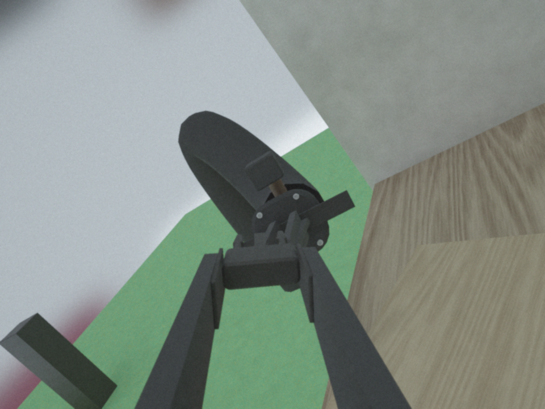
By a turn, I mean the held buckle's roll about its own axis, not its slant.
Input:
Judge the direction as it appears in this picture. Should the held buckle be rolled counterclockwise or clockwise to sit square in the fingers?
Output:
Clockwise
